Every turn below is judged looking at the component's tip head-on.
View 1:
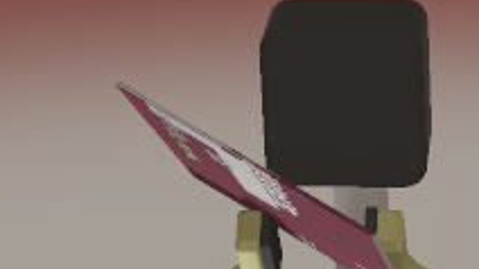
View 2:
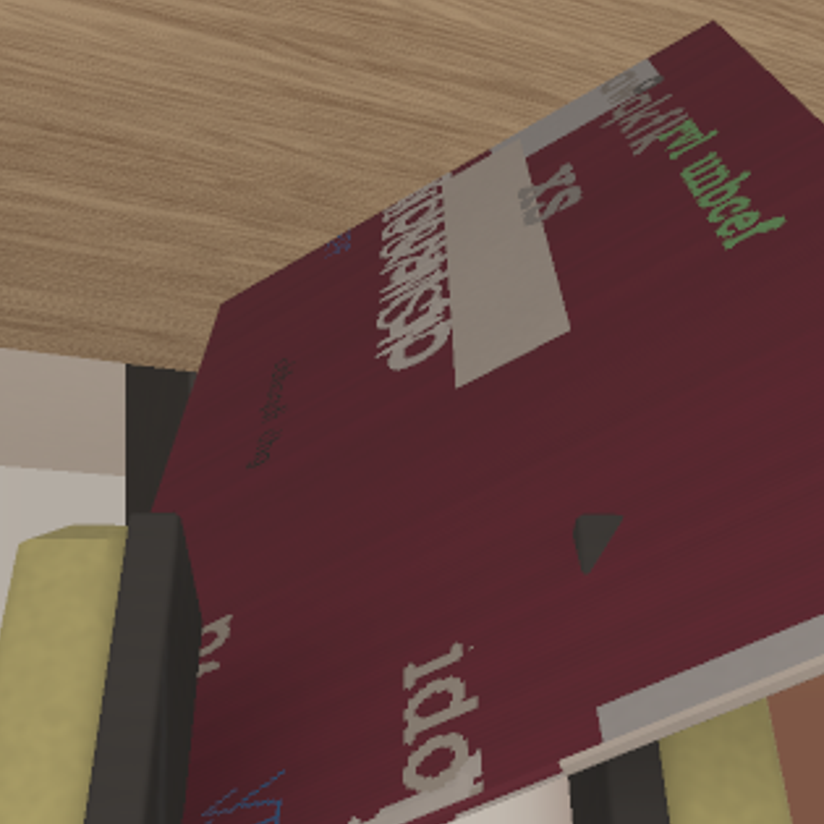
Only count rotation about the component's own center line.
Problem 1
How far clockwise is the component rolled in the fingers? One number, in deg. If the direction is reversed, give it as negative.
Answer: 30
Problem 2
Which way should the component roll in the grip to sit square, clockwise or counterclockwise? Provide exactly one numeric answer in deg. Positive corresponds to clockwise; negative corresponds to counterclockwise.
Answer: -30
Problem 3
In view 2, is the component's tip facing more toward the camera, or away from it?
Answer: away
